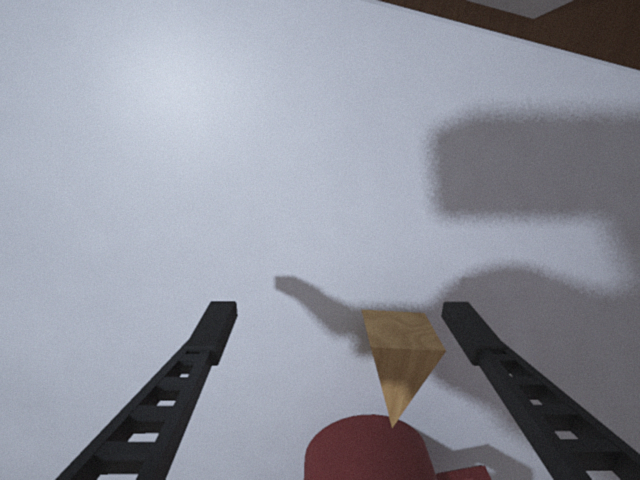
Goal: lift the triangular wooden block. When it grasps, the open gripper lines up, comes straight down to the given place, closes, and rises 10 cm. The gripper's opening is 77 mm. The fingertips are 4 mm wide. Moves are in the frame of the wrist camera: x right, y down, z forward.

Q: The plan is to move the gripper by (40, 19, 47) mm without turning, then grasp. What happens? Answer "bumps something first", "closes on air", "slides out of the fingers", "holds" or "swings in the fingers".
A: holds

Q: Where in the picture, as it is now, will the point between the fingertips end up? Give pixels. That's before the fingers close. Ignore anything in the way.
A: (410, 326)

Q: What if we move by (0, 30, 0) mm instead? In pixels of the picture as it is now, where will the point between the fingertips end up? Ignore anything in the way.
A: (340, 388)

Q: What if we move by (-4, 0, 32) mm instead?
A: (327, 294)

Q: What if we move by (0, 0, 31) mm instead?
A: (336, 295)

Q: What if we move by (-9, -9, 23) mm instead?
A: (317, 278)

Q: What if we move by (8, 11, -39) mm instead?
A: (381, 384)
